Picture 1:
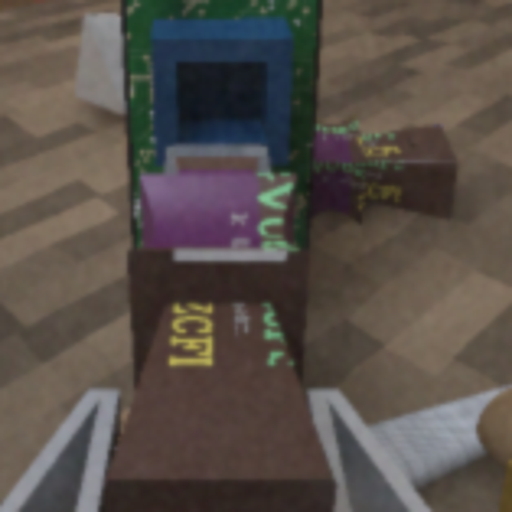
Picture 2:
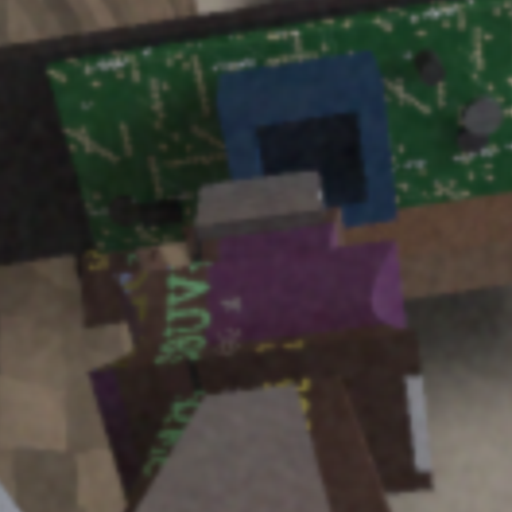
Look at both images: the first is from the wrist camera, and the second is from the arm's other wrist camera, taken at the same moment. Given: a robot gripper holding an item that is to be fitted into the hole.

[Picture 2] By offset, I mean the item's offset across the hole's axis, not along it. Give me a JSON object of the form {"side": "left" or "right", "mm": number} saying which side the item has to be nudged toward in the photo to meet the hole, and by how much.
{"side": "right", "mm": 7.9}
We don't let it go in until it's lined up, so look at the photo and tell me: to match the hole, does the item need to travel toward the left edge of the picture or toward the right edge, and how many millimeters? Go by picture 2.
Toward the right edge, 7.9 mm
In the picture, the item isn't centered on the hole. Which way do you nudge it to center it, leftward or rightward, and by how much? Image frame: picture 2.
Rightward, 7.9 mm
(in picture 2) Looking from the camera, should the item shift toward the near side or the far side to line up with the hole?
Far side
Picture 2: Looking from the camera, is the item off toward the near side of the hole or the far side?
Near side
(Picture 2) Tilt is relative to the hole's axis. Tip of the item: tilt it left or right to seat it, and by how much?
Left by 2°
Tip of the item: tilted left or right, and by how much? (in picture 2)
Right by 2°
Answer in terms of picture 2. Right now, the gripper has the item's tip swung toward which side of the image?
Right
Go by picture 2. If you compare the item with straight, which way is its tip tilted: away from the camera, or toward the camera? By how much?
Away from the camera, 2 degrees
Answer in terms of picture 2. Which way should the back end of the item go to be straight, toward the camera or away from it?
Away from the camera, by 2°.
